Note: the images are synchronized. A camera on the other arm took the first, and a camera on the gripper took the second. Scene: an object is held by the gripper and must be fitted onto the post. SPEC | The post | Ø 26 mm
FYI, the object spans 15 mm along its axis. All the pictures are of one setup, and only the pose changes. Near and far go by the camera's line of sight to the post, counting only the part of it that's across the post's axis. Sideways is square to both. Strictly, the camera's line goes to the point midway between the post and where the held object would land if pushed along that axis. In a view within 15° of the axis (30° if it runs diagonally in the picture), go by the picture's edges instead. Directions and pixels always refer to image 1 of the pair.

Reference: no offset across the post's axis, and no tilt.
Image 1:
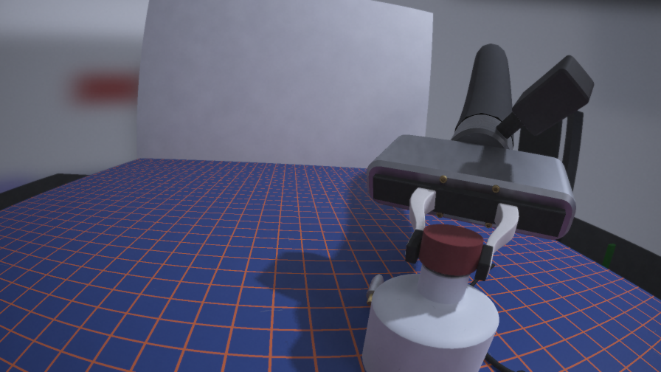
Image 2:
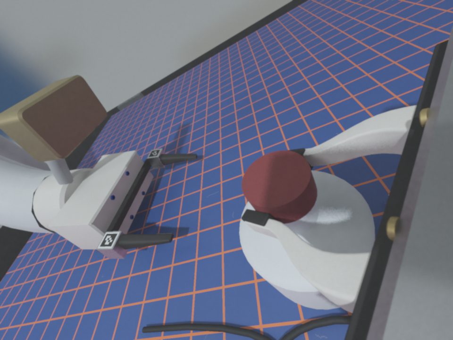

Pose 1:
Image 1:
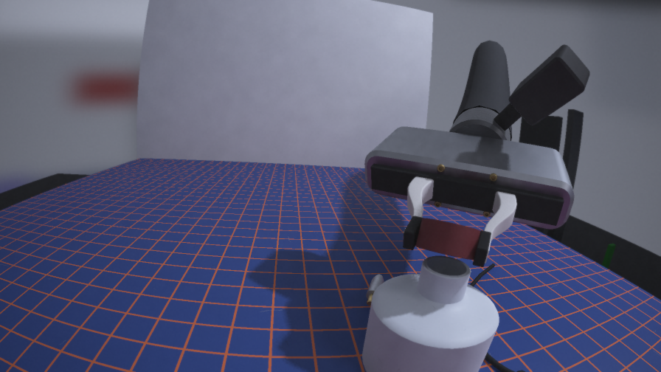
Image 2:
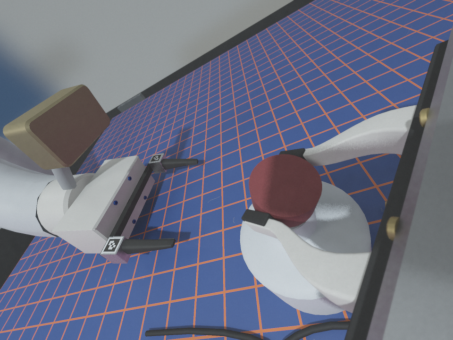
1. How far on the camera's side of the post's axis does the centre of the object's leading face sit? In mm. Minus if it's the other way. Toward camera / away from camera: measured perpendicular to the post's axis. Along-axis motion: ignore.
-0.4

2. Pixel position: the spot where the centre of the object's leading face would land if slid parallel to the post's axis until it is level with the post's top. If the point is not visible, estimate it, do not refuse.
(442, 264)

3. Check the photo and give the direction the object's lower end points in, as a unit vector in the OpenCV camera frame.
[-0.25, 0.97, -0.09]
